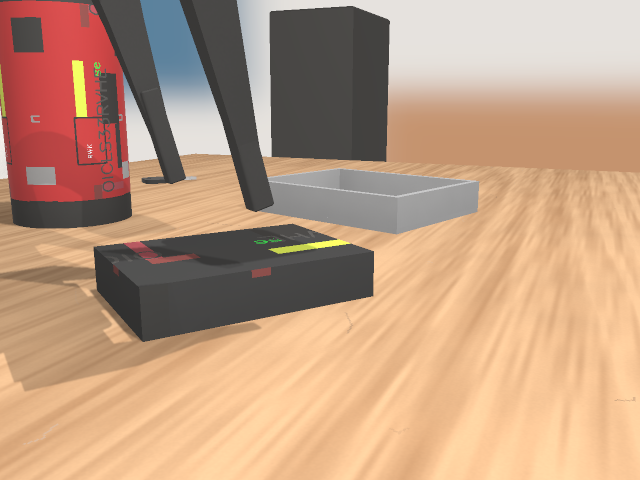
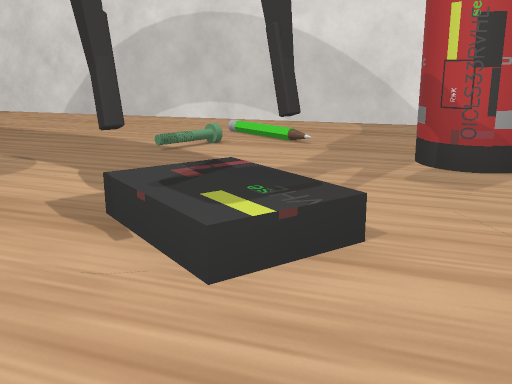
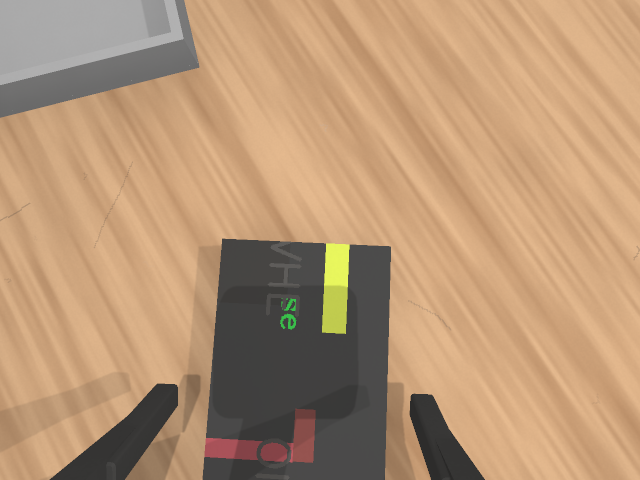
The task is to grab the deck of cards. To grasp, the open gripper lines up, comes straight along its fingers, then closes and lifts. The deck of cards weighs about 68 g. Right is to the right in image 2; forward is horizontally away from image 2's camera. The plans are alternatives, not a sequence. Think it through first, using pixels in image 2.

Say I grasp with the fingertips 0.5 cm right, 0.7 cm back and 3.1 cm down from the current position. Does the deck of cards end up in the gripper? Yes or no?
Open fingertips: (138, 224) and (295, 194)
Their height above the table: 0.7 cm
Way in: clear.
The fingers overlap it by 1.0 cm from their tips.
Width at the pads: 5.9 cm
Once gripped, the pads press on it head-on.
Weight: about 68 g
Center of mass: (222, 204)
The pads can hold that.
Answer: Yes

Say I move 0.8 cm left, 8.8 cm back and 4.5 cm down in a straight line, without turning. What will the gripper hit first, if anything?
Path of the gripper's tip: (211, 120) to (143, 374)
Height above the table: 3.8 cm to -0.6 cm
After 4.6 cm, a finger hits the deck of cards at (286, 188).
Answer: The deck of cards

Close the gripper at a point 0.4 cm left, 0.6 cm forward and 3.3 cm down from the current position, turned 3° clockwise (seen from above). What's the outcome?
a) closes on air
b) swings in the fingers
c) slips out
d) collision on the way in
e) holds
Open fingertips: (120, 218) and (275, 192)
Their height above the table: 0.5 cm
Way in: clear.
The fingers overlap it by 1.2 cm from their tips.
Width at the pads: 5.9 cm
Once gripped, the pads press on it head-on.
Weight: about 68 g
Center of mass: (222, 204)
The pads can hold that.
Answer: e

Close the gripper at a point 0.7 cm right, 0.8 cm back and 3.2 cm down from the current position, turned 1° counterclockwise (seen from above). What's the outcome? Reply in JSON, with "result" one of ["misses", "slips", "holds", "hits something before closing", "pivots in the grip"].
Open fingertips: (144, 228) and (299, 197)
Their height above the table: 0.6 cm
Way in: clear.
The fingers overlap it by 1.2 cm from their tips.
Width at the pads: 5.9 cm
Once gripped, the pads press on it head-on.
Weight: about 68 g
Center of mass: (222, 204)
The pads can hold that.
Answer: {"result": "holds"}

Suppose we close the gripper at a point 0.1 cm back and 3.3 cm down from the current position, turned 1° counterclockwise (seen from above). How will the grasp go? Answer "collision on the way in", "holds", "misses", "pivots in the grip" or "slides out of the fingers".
Open fingertips: (129, 224) and (282, 194)
Their height above the table: 0.6 cm
Way in: clear.
The fingers overlap it by 1.2 cm from their tips.
Width at the pads: 5.9 cm
Once gripped, the pads press on it head-on.
Weight: about 68 g
Center of mass: (222, 204)
The pads can hold that.
Answer: holds

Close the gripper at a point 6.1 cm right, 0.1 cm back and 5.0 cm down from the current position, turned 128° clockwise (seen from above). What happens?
Open fingertips: (393, 287) and (360, 224)
Their height above the table: -1.2 cm
Way in: a finger hits the table at (419, 262).
Answer: A finger hits the table on the way in.
